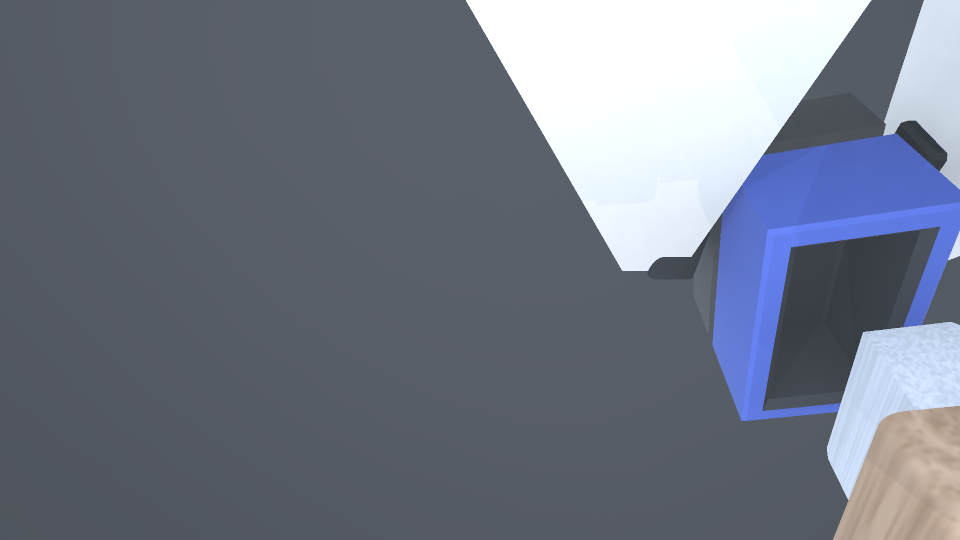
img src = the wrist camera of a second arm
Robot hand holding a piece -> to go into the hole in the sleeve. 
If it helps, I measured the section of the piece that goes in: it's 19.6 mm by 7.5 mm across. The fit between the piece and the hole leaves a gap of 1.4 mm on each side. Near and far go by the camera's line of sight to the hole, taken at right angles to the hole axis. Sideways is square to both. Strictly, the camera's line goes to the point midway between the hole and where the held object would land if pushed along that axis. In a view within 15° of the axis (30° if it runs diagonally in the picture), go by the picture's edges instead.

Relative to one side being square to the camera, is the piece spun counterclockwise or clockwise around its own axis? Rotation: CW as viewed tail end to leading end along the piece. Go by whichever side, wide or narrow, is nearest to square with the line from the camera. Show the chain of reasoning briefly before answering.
Across its leading end, its midline runs from [843, 396] to [921, 388]
Square to the camera, that would run from [844, 405] to [921, 377]
So it's rolled about 28° clockwise
=> Clockwise
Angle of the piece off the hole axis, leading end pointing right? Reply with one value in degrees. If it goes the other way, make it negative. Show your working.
Leading end at [881, 392]
10 mm back along its center line: [941, 486]
If it were straight, that would be at [941, 486]
The difference has a component of 0.0 px left
At about 13.5 px/mm, that's 0.0 / 13.5 = 0.0 mm
Its tail end leans asin(0.0 / 10) = 0° that way
=> 0
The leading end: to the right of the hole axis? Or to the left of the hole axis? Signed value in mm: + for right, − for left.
+0.5
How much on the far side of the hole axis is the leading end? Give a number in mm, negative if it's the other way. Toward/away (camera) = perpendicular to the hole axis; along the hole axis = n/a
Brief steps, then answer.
Leading end at [881, 392], hole at [838, 332]
Gap along the axis ≈ 4.1 mm
Pushed straight in, it lands at [861, 360]
Its miss has a component of 35.1 px to the far side
Scale that way ≈ 6.16 px/mm
Offset = 35.1 / 6.16 = 5.7 mm
=> +5.7
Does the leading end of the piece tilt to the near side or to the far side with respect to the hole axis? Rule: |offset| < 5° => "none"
none
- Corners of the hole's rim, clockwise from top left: [800, 253], [926, 236], [869, 395], [771, 405]
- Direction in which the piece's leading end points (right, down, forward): [0.02, -0.65, 0.76]
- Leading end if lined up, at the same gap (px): [858, 364]
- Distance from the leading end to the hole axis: 5.7 mm
